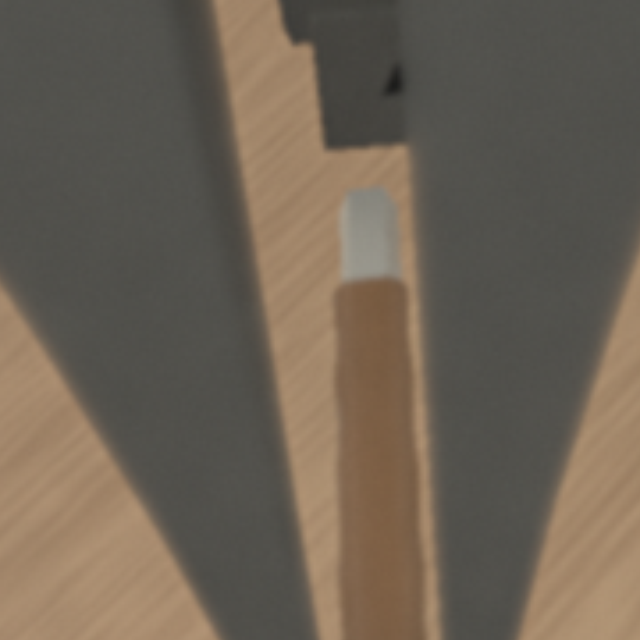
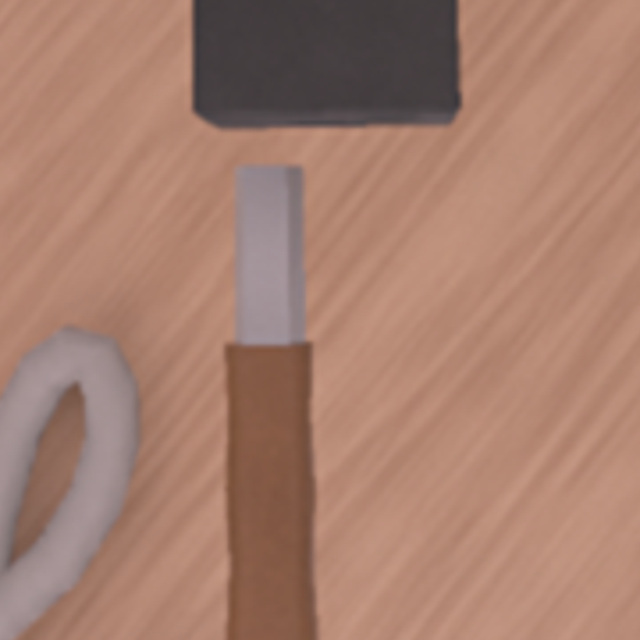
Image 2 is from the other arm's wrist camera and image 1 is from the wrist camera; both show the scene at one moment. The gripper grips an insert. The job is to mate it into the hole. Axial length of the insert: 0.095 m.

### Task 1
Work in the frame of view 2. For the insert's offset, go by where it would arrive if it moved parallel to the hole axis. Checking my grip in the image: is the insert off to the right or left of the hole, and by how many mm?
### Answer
Left, 4.3 mm
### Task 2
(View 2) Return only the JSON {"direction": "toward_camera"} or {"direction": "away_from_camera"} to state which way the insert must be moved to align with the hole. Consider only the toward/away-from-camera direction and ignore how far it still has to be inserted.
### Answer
{"direction": "toward_camera"}
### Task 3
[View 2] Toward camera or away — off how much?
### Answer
9.5 mm away from the camera.
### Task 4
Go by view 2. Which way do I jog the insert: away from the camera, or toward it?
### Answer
toward
